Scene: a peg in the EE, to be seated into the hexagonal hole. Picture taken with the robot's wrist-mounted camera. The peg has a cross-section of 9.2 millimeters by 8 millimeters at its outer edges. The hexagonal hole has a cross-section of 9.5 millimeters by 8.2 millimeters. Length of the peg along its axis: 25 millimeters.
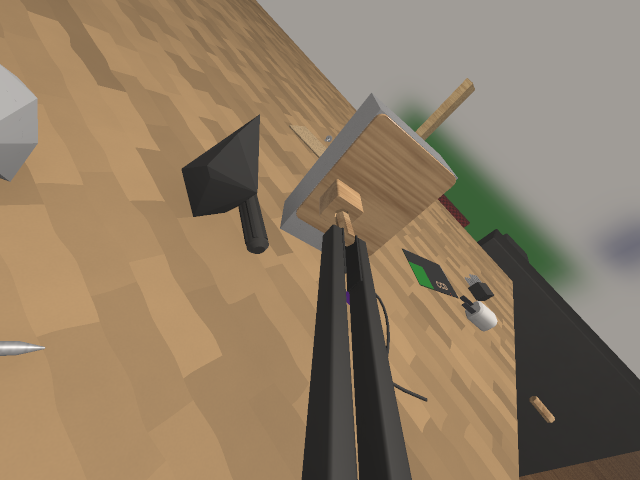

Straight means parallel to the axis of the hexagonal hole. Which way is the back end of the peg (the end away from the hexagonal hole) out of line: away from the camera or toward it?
Toward it
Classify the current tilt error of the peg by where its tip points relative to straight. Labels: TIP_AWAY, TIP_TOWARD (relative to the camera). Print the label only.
TIP_AWAY
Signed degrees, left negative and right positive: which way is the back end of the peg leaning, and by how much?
+5°
